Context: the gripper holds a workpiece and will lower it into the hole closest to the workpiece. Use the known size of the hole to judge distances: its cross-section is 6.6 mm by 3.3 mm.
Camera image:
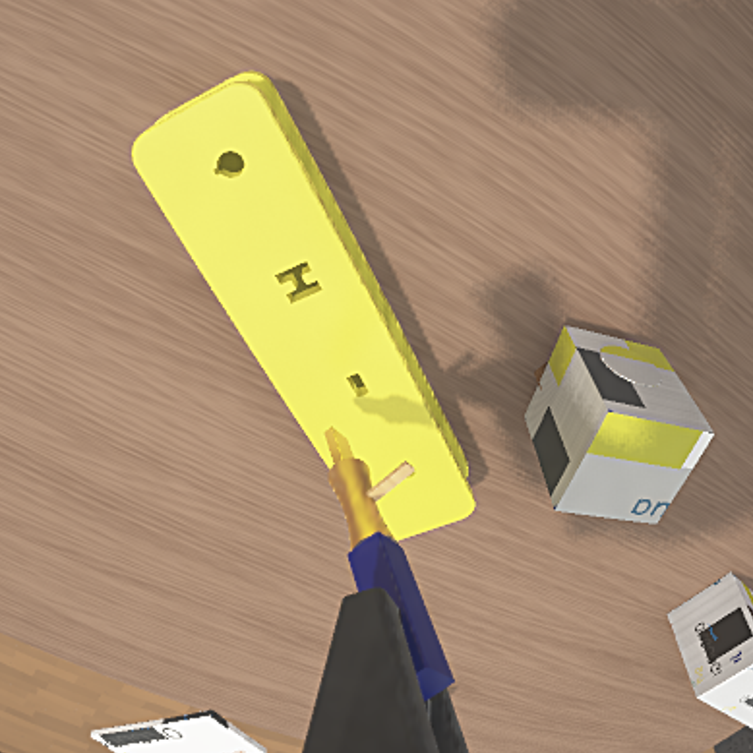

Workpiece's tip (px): (335, 435)
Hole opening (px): (357, 385)
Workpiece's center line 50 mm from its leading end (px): (392, 601)
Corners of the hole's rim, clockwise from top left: (345, 377), (358, 372), (369, 393), (357, 397)
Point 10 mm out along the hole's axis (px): (358, 409)
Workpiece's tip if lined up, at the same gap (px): (358, 425)
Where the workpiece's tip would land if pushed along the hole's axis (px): (337, 395)

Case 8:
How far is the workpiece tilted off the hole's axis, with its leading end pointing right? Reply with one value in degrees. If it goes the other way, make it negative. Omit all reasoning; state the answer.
-12.3

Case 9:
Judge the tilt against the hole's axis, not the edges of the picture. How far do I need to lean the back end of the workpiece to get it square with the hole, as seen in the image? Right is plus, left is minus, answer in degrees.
-12.3°

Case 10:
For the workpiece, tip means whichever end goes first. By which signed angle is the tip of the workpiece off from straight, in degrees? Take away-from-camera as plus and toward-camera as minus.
+2.9°

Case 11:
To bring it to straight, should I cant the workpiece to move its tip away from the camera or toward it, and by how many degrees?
Tip toward the camera, 2.9°

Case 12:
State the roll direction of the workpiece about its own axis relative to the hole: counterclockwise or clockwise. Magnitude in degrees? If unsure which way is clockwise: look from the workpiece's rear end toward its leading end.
Counterclockwise, 15.2°

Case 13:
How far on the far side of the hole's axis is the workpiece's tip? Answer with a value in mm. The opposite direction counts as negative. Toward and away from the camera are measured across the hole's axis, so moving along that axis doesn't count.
3.1

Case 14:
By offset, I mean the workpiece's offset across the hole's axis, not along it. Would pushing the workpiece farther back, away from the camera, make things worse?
Yes

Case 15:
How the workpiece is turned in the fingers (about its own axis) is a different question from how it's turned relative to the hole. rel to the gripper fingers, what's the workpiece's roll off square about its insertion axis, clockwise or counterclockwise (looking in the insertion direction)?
counterclockwise

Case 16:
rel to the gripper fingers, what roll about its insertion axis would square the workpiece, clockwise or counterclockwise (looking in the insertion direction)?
clockwise

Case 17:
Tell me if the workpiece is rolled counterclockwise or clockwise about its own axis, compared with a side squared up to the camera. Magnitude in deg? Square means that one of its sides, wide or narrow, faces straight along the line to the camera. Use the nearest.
Counterclockwise, 26.8°
